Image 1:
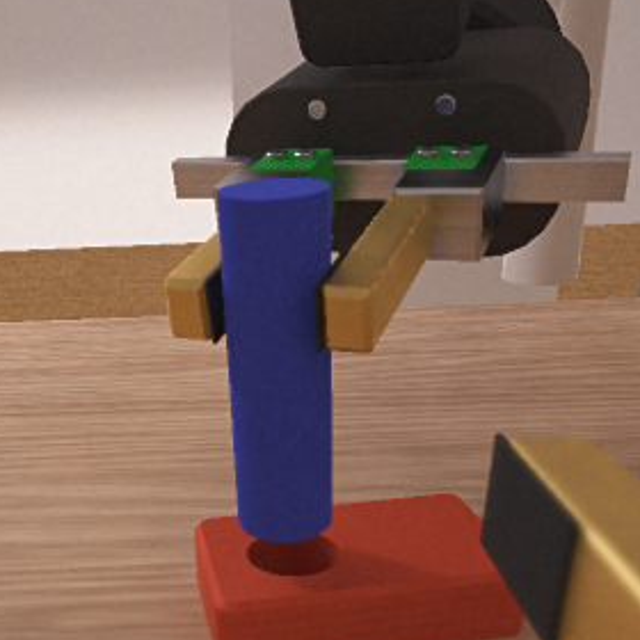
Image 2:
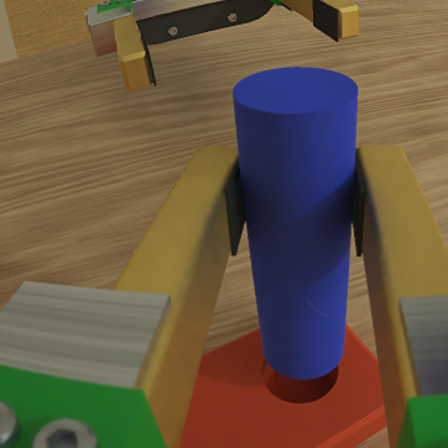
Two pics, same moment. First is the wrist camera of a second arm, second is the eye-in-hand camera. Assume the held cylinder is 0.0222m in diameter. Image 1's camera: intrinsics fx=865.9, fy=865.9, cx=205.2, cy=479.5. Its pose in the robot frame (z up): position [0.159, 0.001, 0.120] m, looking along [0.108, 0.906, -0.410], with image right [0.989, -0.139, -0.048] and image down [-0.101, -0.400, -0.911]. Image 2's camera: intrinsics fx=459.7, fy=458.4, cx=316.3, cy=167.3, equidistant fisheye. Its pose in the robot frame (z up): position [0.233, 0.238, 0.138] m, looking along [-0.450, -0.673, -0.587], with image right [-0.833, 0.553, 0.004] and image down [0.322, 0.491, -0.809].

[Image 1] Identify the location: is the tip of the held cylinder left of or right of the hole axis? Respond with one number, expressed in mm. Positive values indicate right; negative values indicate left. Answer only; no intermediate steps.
-1.8
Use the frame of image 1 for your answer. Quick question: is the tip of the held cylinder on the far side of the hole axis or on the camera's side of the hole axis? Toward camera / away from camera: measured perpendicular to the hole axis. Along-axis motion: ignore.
Camera's side
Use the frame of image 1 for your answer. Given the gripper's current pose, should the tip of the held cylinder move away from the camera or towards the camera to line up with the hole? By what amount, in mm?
Away, 1.3 mm
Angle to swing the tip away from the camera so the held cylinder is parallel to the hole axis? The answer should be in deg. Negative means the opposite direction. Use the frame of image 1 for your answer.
-4.0
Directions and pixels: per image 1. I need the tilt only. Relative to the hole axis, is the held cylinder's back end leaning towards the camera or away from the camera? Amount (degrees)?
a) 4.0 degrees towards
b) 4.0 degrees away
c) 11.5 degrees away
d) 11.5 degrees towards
a
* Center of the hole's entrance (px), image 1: [293, 552]
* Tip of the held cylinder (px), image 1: [285, 517]
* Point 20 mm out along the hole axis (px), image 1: [292, 477]
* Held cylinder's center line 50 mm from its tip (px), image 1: [277, 310]
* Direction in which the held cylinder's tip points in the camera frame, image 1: [0.07, 0.88, 0.47]
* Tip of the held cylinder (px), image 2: [303, 346]
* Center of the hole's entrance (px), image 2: [299, 369]
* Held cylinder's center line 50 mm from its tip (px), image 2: [298, 200]
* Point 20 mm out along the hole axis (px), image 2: [297, 332]
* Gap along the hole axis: 10.2 mm
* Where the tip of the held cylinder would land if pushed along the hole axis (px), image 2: [304, 364]
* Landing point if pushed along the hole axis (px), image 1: [285, 555]
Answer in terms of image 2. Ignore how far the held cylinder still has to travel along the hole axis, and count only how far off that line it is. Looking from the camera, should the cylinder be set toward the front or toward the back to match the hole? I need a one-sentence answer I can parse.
It should be set toward the front.
